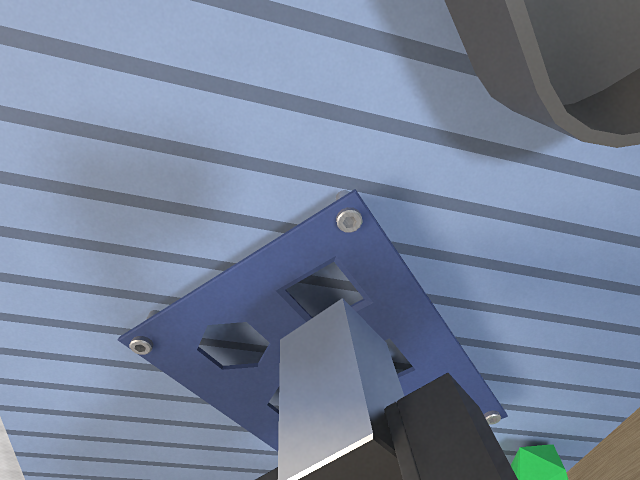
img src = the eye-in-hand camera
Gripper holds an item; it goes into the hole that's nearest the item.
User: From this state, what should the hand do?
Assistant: Tilt the item's rear end 2.8° left and 2.6° farther from the camera, pivoting on its tip. Twist it 3.7° clockwise, as seen from its rear end. Shift the item 1 mm left and 12 mm farther from the camera. Then slide it straight in.

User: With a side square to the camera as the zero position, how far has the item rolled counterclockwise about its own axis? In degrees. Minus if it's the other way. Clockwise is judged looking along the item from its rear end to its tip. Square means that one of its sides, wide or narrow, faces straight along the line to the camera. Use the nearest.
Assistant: 30.0

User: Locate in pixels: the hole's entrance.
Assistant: (325, 296)

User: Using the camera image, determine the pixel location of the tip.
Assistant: (334, 339)

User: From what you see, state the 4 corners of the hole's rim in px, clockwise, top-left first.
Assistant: (284, 291), (334, 263), (365, 301), (317, 326)

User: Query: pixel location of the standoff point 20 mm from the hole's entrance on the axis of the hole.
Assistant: (329, 348)

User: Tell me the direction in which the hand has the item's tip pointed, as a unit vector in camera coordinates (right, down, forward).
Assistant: [-0.09, -0.49, 0.87]

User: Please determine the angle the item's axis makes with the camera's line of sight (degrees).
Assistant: 44.3°

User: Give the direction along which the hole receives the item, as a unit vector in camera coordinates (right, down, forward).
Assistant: [-0.04, -0.54, 0.84]

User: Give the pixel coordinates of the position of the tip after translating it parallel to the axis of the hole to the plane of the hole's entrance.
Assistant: (326, 263)

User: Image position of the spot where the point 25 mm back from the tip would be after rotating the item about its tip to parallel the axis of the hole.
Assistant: (345, 459)
